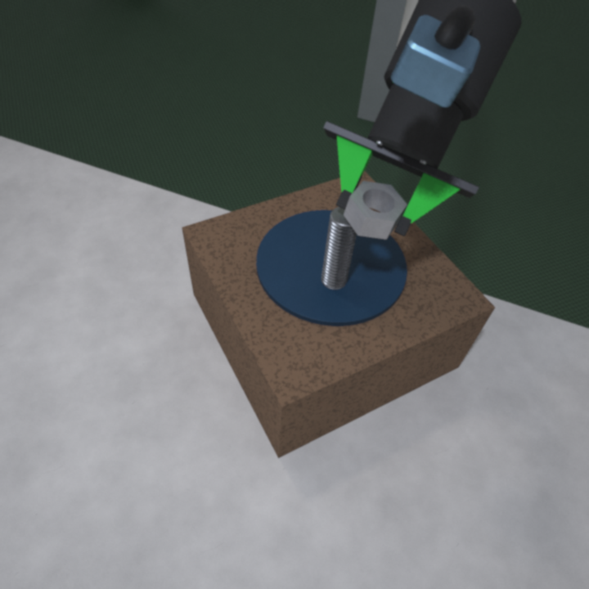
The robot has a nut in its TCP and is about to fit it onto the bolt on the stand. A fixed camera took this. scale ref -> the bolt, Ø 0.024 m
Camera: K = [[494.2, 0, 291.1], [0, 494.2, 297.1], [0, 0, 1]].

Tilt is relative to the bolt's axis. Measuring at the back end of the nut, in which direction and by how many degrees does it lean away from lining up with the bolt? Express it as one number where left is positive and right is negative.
-7.0°
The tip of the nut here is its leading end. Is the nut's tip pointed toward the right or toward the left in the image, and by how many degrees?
Toward the left, 7.0°
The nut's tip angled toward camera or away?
away
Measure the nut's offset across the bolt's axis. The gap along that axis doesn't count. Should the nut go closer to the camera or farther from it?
Farther
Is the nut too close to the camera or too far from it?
Too close
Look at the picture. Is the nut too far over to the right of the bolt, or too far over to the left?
right
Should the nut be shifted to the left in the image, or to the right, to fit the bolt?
It should be shifted to the left.
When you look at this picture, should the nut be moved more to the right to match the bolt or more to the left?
left
